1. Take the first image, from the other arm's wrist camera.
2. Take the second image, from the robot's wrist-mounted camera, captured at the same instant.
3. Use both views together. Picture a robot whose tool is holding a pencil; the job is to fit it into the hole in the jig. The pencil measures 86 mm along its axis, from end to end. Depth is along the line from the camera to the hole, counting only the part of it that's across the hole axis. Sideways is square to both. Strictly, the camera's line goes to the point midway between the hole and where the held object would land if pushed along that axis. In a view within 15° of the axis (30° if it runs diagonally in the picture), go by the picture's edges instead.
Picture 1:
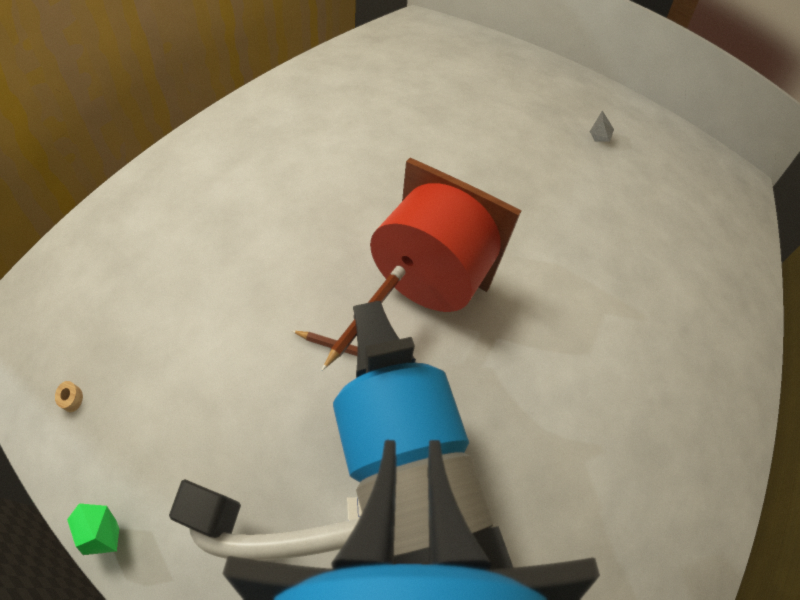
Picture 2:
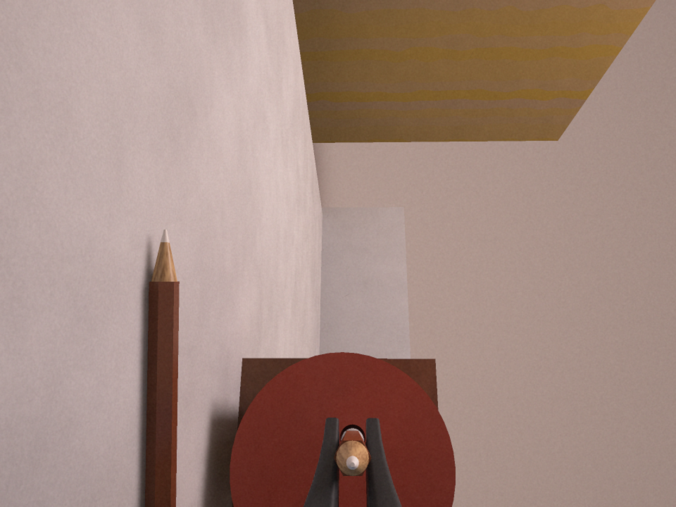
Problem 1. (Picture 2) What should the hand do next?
It's lined up and straight, so slide it straight in.
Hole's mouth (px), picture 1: (407, 260)
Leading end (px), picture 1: (401, 269)
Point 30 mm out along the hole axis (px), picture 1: (382, 292)
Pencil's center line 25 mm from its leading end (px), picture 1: (380, 295)
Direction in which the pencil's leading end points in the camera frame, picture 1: [0.53, -0.70, 0.48]
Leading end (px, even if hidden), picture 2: (352, 440)
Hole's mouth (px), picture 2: (352, 437)
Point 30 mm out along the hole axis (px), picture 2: (352, 442)
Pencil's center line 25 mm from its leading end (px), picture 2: (352, 444)
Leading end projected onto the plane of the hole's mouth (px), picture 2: (352, 439)
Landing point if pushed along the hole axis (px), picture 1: (407, 261)
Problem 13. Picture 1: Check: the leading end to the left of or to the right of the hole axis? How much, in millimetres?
0 mm
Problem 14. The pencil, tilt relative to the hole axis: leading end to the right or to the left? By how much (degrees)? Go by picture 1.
0.1° left
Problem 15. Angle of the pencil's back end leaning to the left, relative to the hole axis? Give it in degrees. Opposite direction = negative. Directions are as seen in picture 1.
-0.1
